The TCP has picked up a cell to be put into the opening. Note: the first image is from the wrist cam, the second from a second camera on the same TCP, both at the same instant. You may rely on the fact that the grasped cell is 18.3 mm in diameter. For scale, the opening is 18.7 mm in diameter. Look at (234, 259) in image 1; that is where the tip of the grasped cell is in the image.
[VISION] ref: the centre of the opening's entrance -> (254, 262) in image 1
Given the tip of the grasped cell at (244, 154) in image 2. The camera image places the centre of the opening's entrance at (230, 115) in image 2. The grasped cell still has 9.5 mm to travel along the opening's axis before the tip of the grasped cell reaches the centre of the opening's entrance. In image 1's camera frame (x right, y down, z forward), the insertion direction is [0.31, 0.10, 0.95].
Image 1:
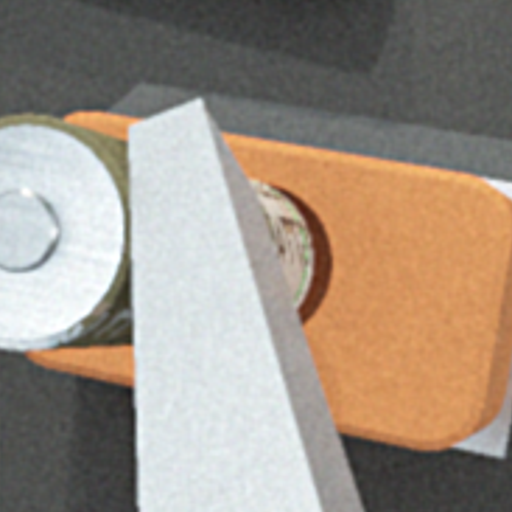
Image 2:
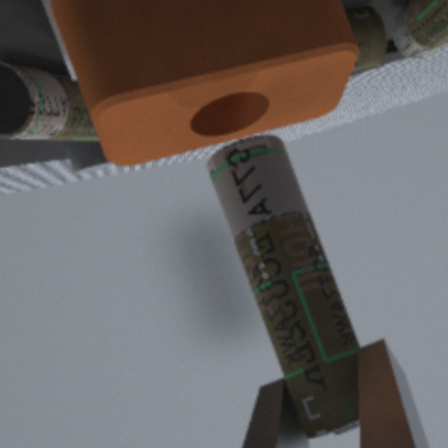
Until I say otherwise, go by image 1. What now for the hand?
It's lined up and straight, so slide it straight in.
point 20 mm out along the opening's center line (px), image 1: (209, 257)
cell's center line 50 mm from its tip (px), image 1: (86, 240)
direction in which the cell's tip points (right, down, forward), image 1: [0.31, 0.10, 0.95]
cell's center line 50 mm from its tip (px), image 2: (322, 361)
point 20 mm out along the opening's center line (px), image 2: (260, 197)
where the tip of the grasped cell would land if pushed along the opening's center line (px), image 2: (230, 115)
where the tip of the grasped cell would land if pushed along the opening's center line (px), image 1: (254, 262)
